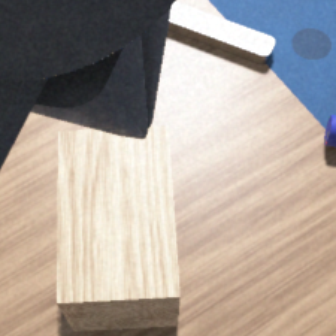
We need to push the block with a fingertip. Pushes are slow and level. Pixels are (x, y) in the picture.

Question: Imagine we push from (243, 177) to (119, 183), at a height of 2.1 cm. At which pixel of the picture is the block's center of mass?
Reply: (119, 231)

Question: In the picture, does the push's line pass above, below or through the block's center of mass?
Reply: Above it

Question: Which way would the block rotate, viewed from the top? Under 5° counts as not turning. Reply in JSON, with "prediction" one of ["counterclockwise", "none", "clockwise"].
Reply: {"prediction": "counterclockwise"}
